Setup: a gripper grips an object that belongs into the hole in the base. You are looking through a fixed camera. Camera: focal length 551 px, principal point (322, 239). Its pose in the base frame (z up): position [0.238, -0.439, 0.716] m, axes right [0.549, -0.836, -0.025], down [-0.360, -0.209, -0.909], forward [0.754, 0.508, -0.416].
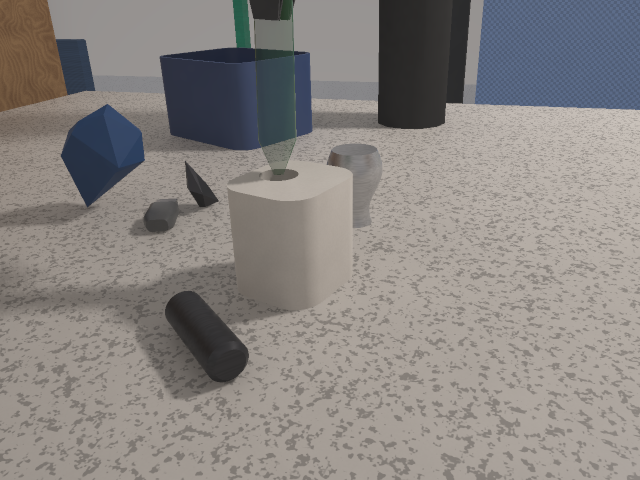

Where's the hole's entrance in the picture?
(278, 174)

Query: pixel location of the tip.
(278, 174)

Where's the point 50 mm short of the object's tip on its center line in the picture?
(274, 53)

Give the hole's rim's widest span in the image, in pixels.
40 px

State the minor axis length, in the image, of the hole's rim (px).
12 px

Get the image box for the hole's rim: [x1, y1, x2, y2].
[258, 168, 298, 181]

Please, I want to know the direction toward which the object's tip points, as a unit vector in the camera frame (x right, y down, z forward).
[0.02, 0.99, 0.13]

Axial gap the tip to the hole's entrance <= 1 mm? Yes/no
Yes

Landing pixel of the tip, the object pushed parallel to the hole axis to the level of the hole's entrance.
(278, 176)

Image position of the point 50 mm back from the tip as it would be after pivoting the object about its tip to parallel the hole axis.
(270, 51)

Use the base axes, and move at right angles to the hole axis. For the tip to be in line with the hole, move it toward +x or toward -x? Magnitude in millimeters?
+x, 2.0 mm

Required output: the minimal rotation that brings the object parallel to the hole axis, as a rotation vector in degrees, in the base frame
[9, -14, 0]

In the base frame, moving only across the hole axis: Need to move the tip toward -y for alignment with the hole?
No

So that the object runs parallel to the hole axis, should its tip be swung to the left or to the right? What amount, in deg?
Right, 1.7 degrees

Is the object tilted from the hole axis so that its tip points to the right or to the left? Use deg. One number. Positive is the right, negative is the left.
-1.7

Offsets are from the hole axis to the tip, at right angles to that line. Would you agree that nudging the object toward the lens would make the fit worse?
Yes

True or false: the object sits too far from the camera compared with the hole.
False

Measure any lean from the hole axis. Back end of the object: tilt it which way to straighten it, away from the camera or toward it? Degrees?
Toward the camera, 17.1°

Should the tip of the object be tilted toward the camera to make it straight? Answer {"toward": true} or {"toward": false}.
{"toward": false}
